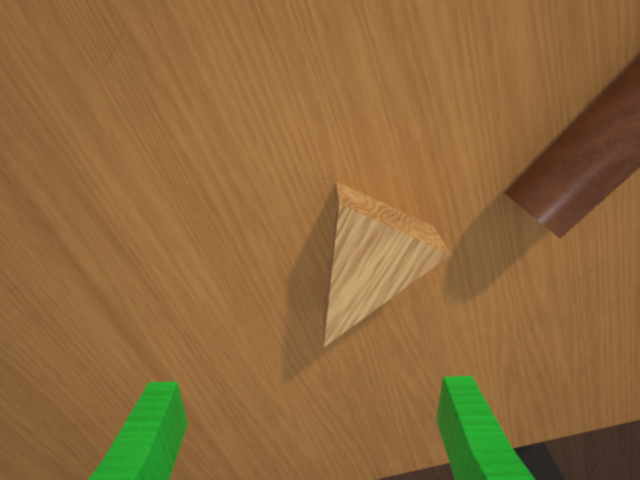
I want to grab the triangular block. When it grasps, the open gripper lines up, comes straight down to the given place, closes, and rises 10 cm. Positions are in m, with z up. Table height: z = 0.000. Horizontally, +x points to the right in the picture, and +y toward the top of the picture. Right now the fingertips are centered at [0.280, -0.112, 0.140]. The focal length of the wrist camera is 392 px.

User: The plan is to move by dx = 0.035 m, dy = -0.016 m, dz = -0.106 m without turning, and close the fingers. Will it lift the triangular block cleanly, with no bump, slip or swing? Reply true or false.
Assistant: true
